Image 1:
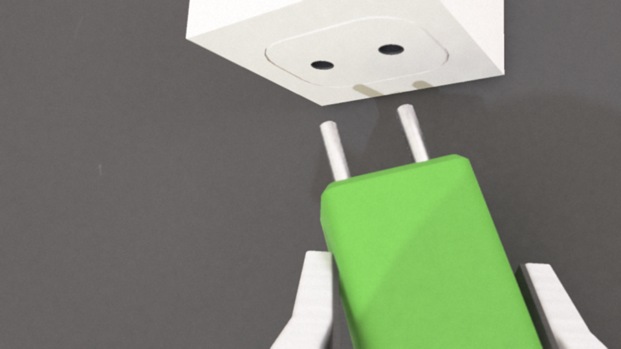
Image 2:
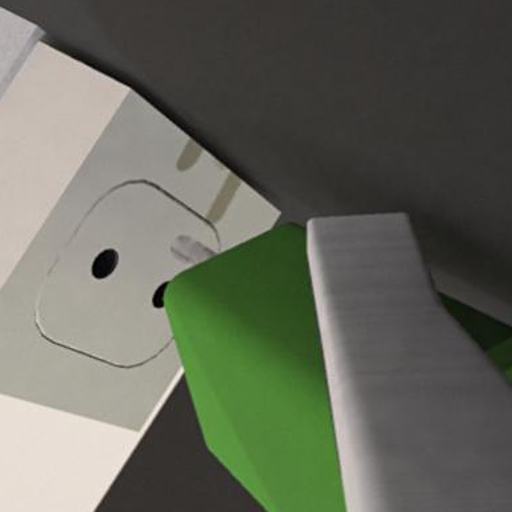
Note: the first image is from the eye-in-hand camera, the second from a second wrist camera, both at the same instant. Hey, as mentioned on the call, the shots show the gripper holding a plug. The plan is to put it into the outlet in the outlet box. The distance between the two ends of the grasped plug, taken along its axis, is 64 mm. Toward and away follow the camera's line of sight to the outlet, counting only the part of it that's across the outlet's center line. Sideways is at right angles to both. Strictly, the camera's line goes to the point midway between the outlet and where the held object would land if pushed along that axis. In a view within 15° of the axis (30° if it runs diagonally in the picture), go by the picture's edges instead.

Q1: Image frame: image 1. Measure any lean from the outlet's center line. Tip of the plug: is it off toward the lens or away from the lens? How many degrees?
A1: Away from the lens, 11°
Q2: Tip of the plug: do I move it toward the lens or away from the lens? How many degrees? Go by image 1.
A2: Toward the lens, 11°
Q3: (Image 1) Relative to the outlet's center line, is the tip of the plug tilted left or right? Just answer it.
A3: Left
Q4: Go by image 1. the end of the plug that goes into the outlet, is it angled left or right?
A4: left
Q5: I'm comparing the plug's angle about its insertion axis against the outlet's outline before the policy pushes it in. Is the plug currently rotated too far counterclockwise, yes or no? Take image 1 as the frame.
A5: No.
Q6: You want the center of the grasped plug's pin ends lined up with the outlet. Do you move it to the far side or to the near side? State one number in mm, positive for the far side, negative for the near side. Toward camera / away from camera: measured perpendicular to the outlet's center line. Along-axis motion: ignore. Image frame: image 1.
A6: -2.9
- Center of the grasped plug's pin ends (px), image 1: [365, 116]
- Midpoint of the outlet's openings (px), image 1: [355, 57]
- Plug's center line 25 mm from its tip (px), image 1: [396, 213]
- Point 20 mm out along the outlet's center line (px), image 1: [351, 139]
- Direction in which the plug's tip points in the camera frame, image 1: [-0.24, -0.90, 0.36]
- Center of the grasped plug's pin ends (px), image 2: [195, 295]
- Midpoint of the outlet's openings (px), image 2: [135, 280]
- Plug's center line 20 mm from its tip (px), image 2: [256, 341]
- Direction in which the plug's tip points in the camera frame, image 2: [-0.43, -0.25, 0.87]
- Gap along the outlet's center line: 13.4 mm
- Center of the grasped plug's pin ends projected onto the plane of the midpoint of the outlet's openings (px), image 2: [144, 259]
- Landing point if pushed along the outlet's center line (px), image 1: [367, 63]
